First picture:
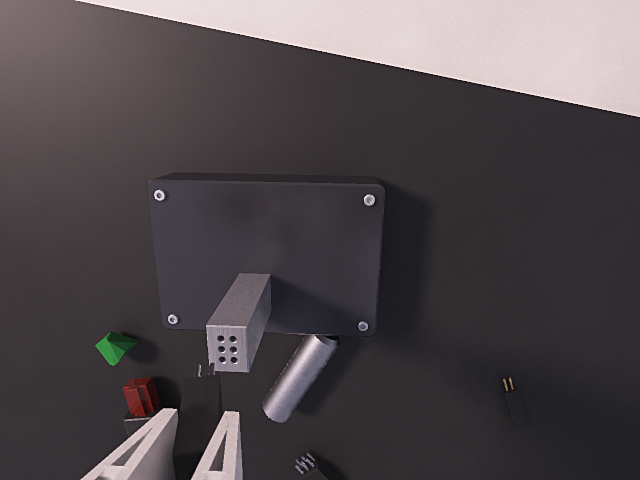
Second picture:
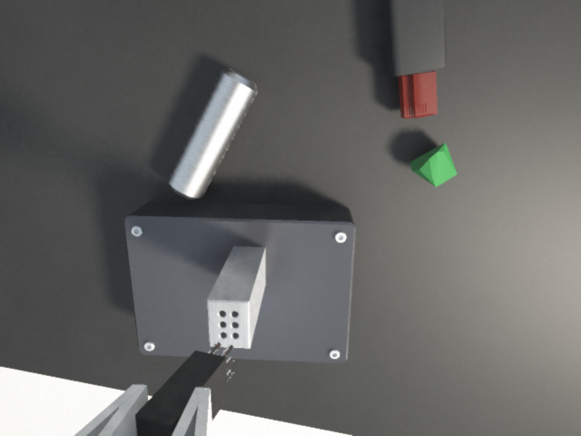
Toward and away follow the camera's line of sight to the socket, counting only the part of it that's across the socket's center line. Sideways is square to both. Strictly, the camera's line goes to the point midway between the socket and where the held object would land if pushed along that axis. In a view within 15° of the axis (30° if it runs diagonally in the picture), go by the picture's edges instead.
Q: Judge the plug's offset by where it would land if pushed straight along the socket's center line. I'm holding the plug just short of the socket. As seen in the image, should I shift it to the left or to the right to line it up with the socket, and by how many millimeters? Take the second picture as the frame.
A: To the left, 2 mm
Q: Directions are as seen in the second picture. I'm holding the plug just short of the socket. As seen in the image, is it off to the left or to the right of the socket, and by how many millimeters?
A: To the right, 2 mm
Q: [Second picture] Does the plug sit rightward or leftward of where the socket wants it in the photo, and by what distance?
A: Rightward, 2 mm
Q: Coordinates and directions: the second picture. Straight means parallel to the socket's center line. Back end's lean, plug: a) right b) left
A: b
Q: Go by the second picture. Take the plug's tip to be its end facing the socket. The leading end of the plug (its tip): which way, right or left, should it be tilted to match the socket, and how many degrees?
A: Left, 15°
